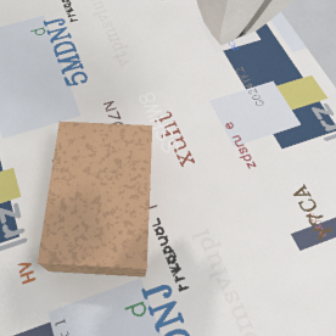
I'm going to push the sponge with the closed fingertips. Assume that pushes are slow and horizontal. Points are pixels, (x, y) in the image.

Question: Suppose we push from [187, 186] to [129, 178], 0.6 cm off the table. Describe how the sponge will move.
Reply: It slides, and turns counterclockwise by about 25° (seen from above).
